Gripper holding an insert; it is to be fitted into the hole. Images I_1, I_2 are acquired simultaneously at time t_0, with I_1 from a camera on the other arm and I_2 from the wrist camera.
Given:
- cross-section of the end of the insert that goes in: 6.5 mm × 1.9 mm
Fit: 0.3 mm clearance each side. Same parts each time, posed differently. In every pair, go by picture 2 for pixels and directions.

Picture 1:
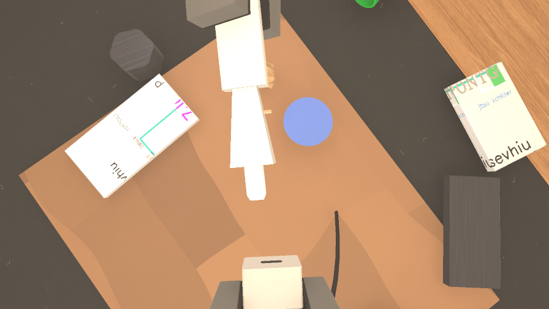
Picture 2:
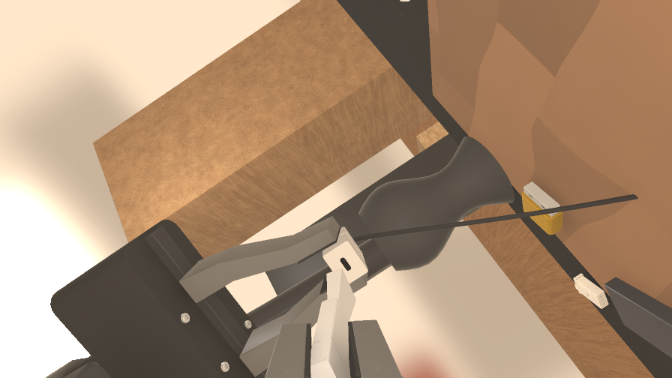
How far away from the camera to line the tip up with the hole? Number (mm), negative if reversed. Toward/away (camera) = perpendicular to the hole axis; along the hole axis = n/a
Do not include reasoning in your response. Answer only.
3
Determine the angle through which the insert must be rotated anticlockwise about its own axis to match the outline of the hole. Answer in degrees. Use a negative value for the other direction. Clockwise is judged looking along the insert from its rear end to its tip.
10
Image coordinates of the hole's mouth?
[345, 264]
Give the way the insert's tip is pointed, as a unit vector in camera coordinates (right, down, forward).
[0.06, -0.18, 0.98]
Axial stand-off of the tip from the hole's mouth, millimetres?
21 mm

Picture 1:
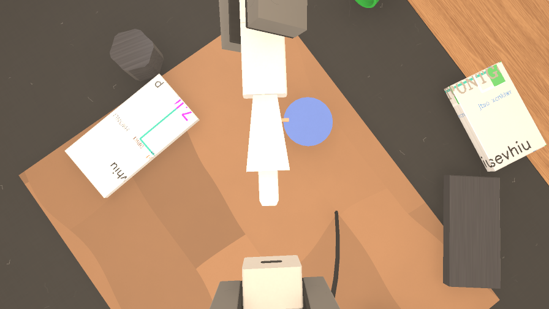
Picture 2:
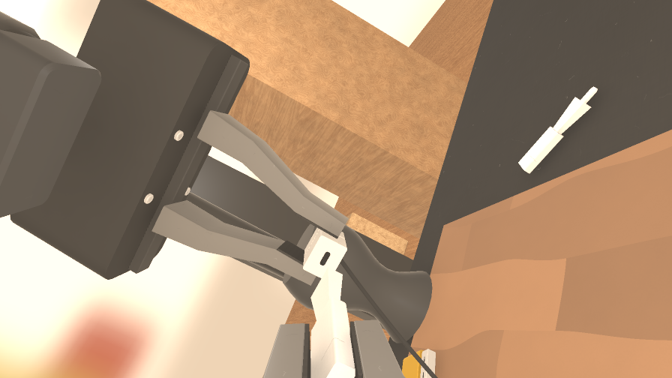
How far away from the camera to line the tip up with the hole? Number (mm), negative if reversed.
0
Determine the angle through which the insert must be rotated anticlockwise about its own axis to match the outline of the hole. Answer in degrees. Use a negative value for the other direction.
0
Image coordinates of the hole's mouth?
[325, 258]
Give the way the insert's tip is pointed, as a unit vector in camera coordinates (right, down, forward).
[-0.05, -0.18, 0.98]
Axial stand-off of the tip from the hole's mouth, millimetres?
18 mm

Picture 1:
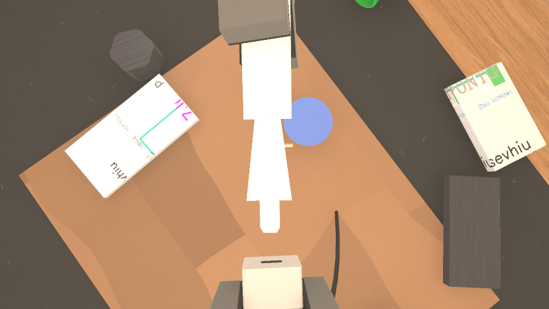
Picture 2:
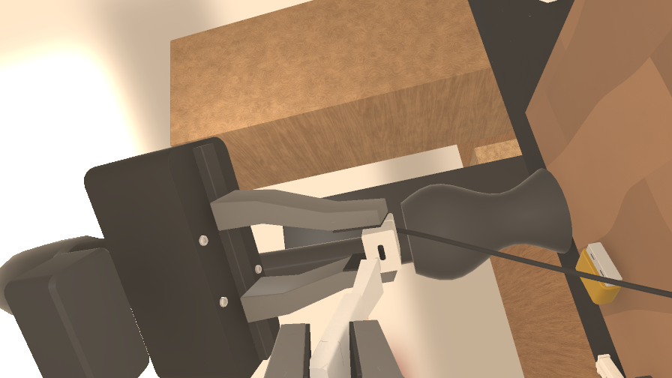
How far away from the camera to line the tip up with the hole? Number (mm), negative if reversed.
0
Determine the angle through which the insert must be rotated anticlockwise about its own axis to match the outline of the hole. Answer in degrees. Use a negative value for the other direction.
3
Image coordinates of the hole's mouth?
[381, 252]
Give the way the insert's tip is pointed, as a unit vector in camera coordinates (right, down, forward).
[0.29, -0.28, 0.91]
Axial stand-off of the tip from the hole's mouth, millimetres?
10 mm
